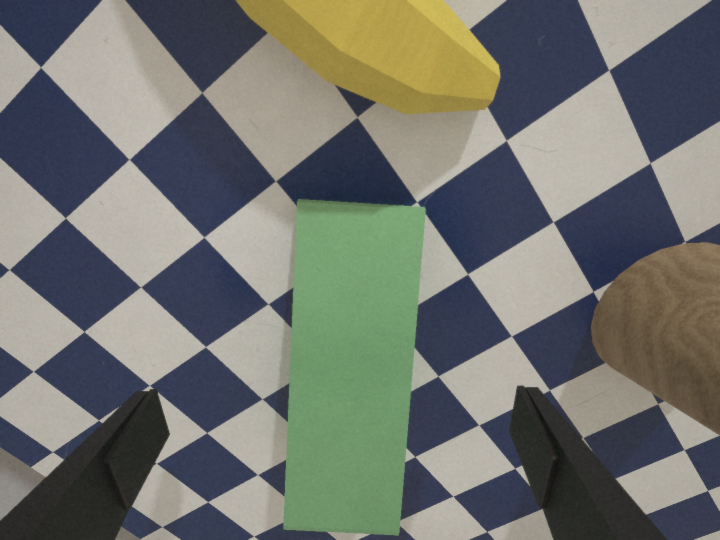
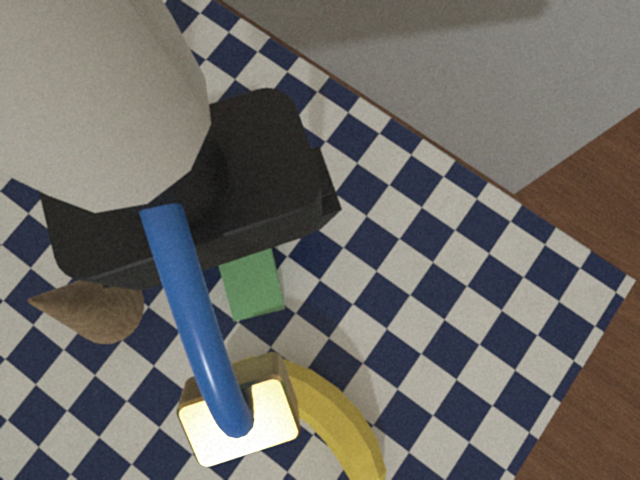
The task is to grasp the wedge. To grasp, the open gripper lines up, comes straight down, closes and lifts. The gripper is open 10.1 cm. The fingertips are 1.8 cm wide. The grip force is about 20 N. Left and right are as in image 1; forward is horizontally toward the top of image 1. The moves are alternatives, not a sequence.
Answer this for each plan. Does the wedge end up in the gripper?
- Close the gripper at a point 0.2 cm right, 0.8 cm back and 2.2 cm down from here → Yes
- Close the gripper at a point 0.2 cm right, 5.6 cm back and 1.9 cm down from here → Yes
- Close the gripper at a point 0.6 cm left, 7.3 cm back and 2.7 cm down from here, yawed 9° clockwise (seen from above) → No
